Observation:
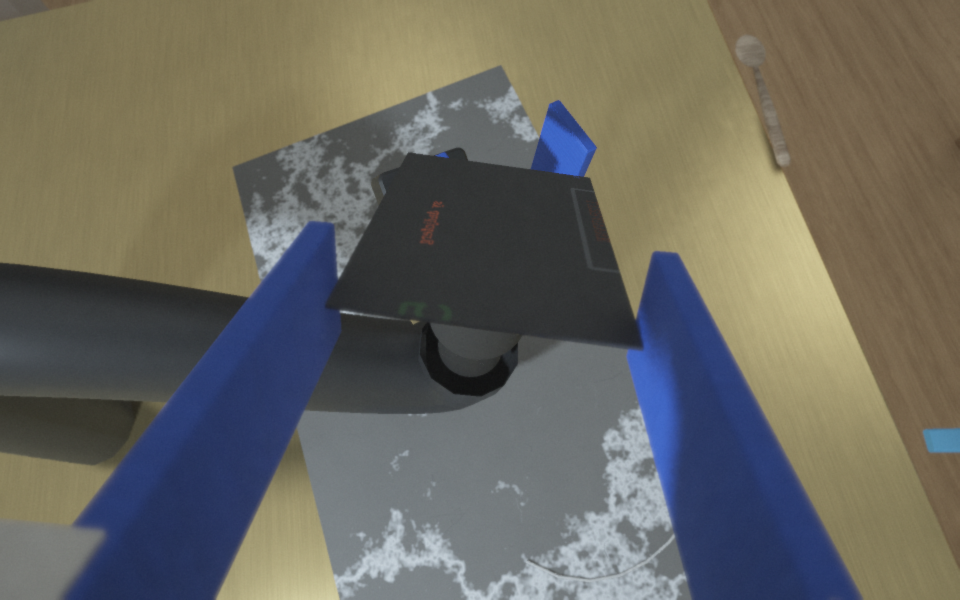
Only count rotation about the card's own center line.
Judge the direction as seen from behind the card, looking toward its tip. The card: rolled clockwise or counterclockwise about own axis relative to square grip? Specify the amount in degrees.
3.1° clockwise

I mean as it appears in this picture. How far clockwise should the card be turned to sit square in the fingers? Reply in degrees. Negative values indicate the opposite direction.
-3.1
